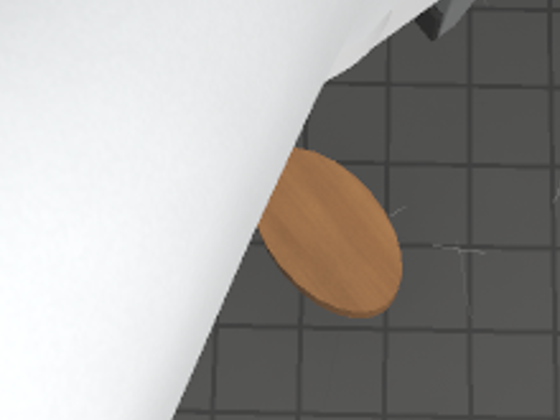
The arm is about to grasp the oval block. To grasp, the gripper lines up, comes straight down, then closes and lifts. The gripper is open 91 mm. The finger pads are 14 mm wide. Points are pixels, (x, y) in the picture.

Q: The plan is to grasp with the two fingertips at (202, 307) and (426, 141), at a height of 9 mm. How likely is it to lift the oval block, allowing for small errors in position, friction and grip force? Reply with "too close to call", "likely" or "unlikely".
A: likely
